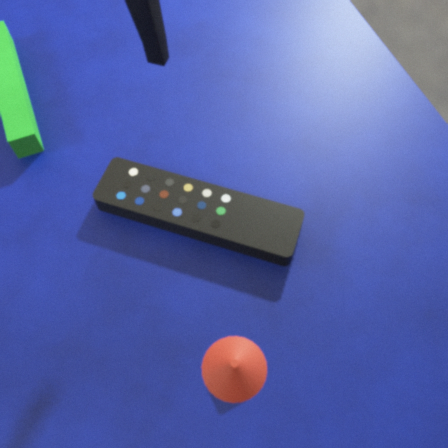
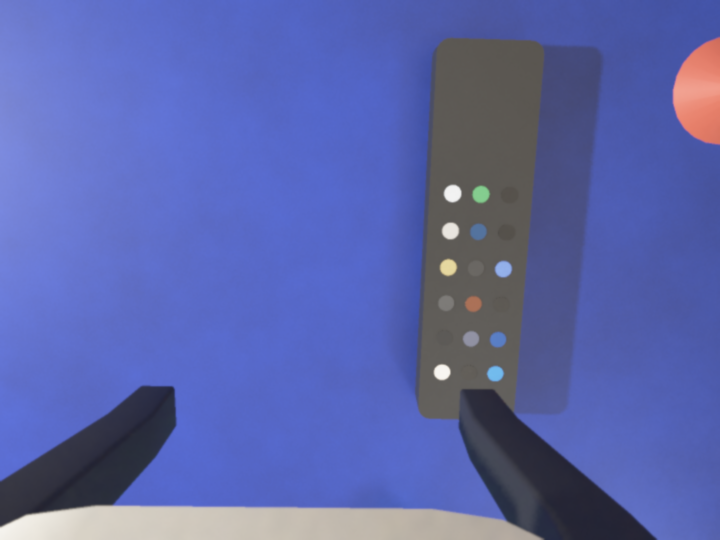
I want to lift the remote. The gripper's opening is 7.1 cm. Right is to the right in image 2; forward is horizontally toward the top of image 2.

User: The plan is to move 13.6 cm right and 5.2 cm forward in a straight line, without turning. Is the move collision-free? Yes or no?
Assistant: Yes
